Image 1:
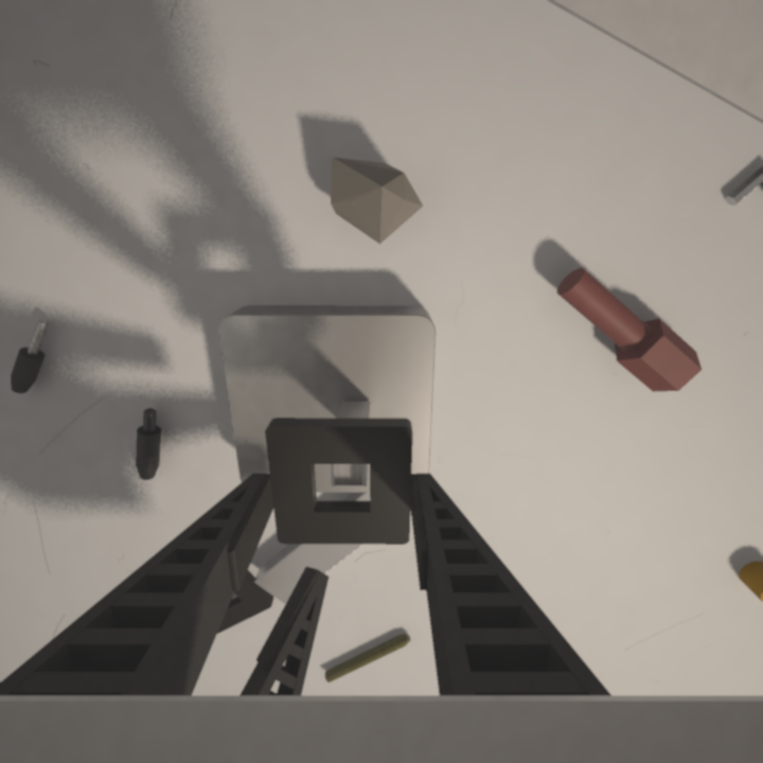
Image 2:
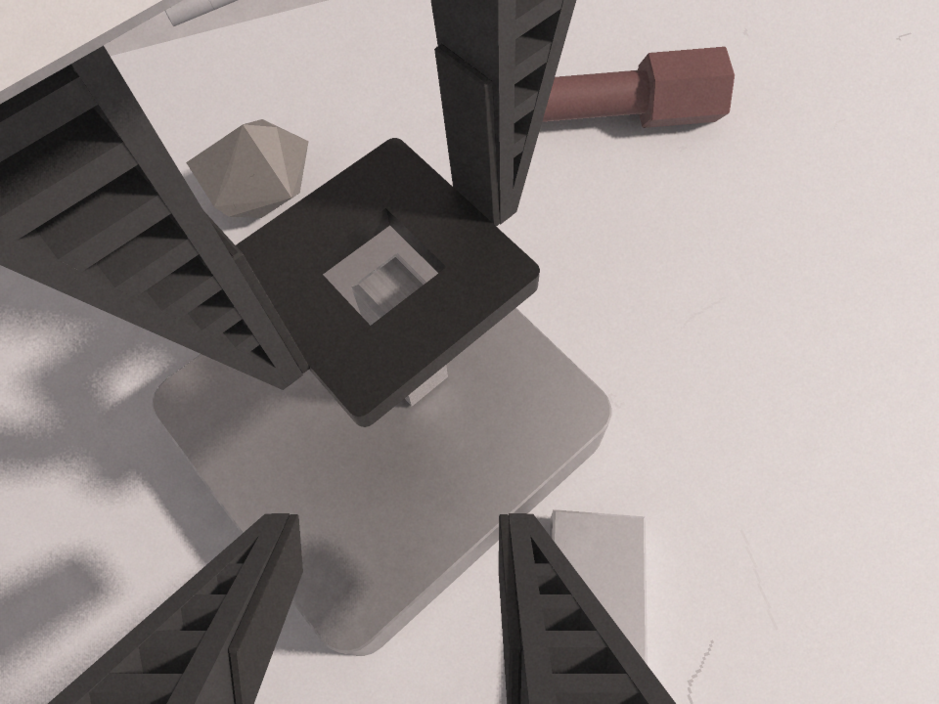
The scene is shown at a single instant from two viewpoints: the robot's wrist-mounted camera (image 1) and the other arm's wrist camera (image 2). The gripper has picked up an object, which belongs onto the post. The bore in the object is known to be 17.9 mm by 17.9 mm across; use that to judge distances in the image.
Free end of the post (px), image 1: (348, 473)
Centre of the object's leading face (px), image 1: (342, 477)
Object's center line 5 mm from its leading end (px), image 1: (341, 487)
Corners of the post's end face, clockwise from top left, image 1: (333, 461), (362, 461), (362, 485), (334, 485)
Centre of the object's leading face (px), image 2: (382, 280)
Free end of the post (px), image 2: (392, 285)
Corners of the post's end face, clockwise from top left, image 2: (358, 284), (395, 256), (425, 287), (388, 315)
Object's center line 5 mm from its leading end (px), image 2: (379, 266)
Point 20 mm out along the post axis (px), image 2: (377, 228)
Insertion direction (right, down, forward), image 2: [0.03, 0.42, 0.91]
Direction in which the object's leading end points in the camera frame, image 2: [0.03, 0.42, 0.91]
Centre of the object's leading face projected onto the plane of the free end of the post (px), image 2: (385, 288)
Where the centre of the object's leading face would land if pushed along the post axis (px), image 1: (343, 472)
